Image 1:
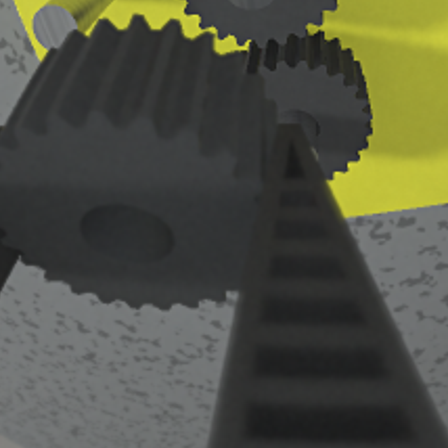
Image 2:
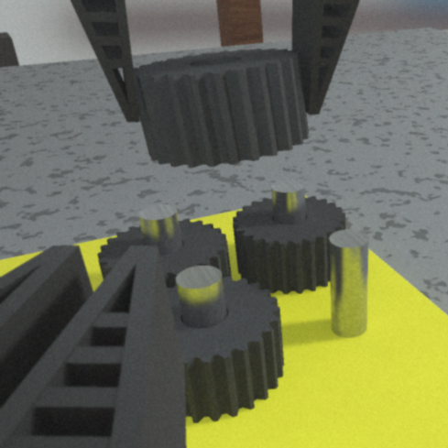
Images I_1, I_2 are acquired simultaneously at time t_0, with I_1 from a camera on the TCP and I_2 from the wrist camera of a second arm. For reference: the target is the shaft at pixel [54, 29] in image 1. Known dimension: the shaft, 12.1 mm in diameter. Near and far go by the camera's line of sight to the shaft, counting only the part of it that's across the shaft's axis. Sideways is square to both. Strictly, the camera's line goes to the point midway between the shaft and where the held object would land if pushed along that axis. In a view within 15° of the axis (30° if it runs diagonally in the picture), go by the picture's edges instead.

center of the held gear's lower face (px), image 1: [150, 130]
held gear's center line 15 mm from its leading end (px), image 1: [133, 201]
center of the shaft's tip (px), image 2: [349, 238]
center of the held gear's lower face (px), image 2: [230, 142]
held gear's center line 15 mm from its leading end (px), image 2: [220, 85]
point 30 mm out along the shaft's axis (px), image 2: [349, 143]
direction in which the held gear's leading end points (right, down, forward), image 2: [0.08, 0.88, 0.47]
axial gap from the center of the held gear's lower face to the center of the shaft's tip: 31.7 mm
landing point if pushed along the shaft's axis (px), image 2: [242, 246]
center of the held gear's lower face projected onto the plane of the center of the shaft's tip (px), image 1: [189, 43]
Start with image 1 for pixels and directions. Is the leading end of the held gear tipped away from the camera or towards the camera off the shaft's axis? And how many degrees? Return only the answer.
1 deg towards
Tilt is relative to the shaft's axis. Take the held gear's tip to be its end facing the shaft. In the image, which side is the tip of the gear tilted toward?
Left
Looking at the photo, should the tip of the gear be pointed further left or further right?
It should be pointed further right.
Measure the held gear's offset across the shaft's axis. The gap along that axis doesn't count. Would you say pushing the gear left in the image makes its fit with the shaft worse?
No
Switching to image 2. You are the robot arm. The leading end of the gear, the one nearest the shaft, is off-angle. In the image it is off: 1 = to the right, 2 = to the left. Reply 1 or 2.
1
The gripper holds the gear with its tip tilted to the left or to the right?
The tip is tilted to the right.
